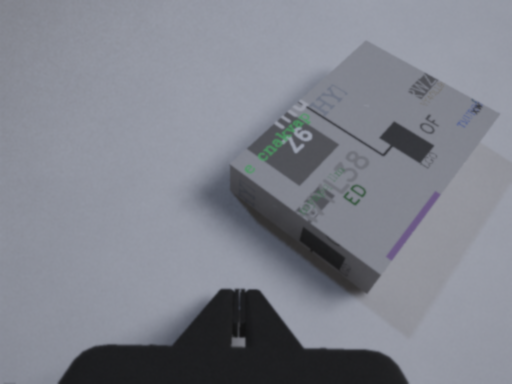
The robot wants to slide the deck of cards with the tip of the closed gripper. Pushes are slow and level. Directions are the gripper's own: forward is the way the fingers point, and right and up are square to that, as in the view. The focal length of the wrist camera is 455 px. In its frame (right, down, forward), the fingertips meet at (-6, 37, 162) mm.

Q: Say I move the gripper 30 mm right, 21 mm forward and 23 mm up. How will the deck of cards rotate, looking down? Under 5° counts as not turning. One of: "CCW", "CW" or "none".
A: none

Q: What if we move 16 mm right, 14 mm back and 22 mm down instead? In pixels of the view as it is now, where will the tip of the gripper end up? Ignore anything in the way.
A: (285, 375)
